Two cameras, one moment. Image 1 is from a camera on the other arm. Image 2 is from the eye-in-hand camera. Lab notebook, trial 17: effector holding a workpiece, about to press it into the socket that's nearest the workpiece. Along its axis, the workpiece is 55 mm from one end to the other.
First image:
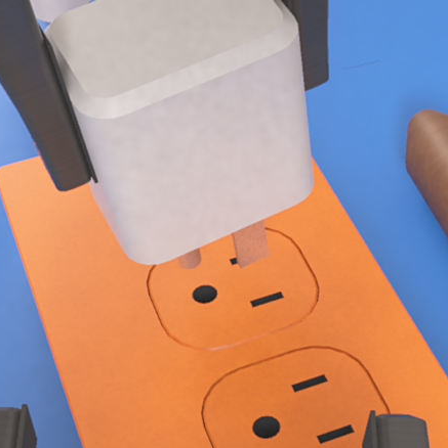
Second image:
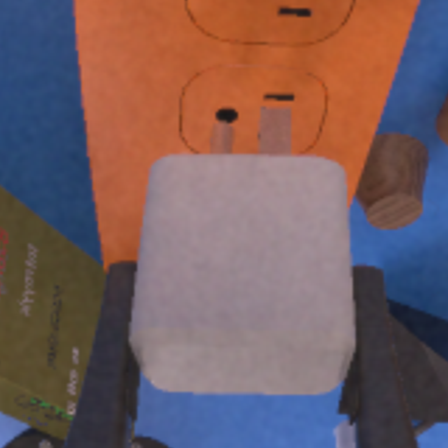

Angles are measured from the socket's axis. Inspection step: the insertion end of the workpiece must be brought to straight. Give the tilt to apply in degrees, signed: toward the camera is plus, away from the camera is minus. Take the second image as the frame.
-3°
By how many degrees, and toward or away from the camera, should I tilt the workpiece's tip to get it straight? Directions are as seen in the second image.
3 degrees, away from the camera.
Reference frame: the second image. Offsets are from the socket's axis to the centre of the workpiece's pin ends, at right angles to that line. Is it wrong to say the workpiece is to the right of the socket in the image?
Yes
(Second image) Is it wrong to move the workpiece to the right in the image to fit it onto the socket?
No
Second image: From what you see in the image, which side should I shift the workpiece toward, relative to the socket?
The right
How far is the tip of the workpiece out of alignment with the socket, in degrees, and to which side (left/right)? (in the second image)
4 degrees, right
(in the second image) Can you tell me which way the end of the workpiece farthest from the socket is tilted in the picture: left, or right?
Left
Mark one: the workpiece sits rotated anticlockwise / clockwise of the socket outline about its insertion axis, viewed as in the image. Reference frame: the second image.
anticlockwise
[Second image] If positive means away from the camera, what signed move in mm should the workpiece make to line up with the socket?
+3.8 mm
